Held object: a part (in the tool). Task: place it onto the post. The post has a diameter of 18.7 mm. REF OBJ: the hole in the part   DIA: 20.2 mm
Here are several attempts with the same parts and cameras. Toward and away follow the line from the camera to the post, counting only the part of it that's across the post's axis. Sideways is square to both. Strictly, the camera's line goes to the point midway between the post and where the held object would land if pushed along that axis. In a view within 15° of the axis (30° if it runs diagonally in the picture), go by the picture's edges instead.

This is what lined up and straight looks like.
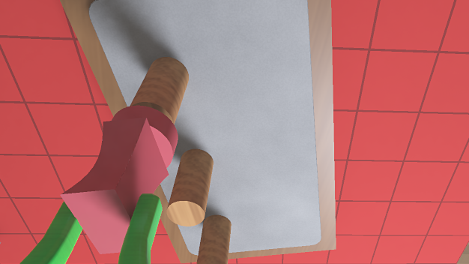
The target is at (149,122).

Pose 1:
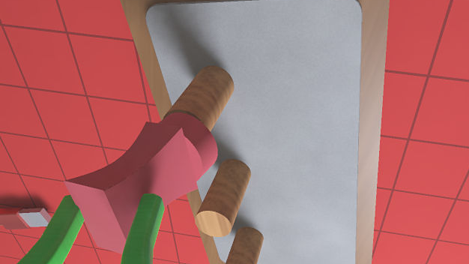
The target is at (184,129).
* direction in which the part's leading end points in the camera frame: [0.38, -0.56, 0.74]

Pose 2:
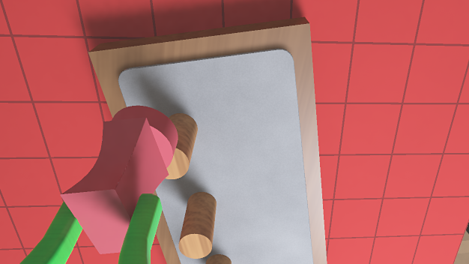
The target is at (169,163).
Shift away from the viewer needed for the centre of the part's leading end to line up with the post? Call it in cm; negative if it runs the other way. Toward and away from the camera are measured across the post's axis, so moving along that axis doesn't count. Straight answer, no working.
2.62
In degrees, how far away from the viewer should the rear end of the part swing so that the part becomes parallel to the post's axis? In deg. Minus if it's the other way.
-10
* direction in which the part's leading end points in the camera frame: [-0.04, -0.65, 0.76]

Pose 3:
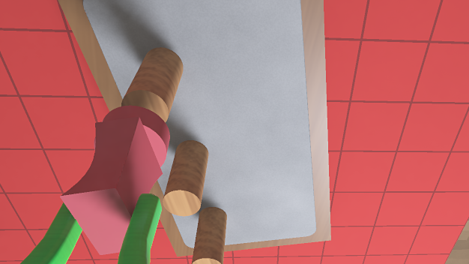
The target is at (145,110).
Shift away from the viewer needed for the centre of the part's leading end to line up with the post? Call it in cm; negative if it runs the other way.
-0.29
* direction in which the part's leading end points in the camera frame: [-0.11, -0.65, 0.76]

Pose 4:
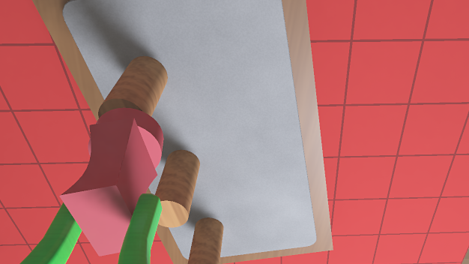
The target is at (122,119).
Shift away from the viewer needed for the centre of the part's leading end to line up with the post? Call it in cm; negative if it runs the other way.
-0.01
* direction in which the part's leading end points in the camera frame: [-0.17, -0.62, 0.77]

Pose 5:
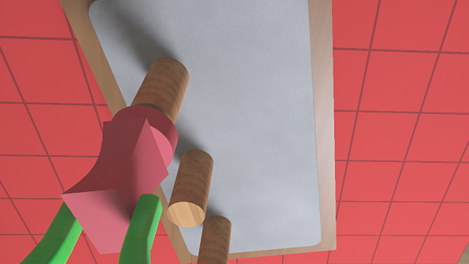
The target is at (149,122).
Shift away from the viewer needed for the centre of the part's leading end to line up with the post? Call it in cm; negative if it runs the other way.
-0.01
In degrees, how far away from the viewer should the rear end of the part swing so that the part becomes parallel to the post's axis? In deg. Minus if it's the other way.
0
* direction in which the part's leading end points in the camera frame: [-0.04, -0.65, 0.76]

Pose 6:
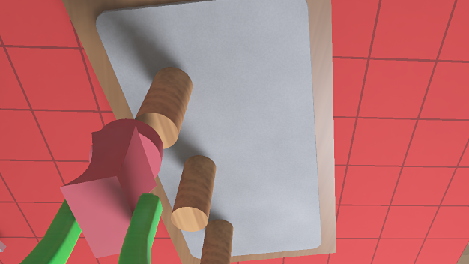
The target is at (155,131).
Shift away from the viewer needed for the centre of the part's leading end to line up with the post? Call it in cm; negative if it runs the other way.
-0.44
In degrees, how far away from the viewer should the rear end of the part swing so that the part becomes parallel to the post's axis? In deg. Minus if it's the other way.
13
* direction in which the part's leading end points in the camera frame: [-0.19, -0.49, 0.85]

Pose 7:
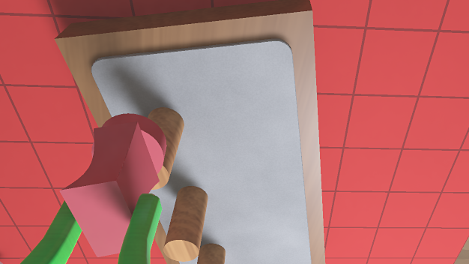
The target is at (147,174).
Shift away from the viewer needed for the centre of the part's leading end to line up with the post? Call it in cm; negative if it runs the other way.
1.95
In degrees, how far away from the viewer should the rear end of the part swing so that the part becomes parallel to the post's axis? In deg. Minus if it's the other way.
9
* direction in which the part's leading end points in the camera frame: [-0.16, -0.55, 0.82]
